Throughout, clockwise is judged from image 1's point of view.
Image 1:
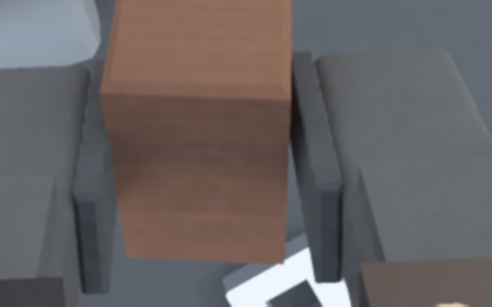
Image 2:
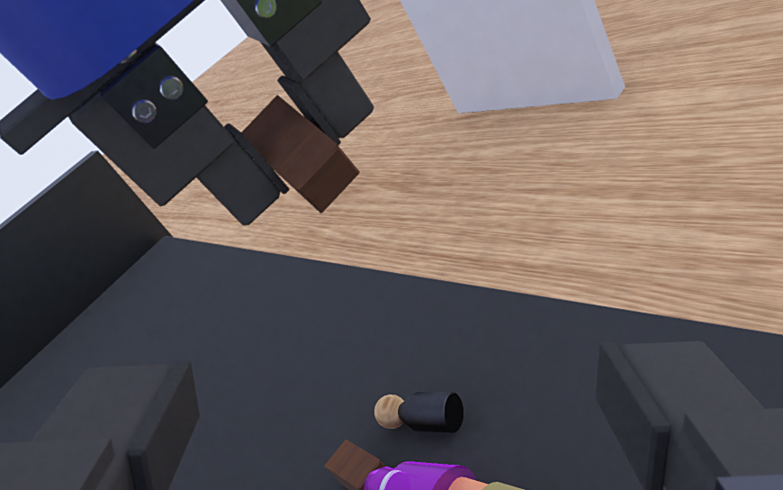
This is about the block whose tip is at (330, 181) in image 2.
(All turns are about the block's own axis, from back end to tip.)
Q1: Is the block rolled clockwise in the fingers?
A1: Yes
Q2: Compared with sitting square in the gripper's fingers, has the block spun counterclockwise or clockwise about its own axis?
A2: Clockwise
